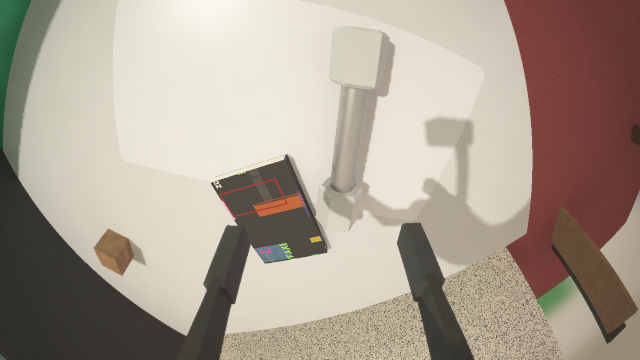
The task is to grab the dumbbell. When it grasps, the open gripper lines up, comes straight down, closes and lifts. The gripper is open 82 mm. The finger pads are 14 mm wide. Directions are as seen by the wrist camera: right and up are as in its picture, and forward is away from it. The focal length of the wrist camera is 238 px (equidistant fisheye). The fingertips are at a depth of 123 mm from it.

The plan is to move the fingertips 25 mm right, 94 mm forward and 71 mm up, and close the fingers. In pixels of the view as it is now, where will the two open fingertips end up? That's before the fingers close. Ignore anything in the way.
(304, 136) and (391, 135)

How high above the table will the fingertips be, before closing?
11 mm

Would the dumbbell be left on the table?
No.

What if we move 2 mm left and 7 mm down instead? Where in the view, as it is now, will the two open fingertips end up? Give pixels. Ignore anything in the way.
(245, 248) and (395, 246)

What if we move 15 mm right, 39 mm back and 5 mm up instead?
(256, 247) and (463, 238)
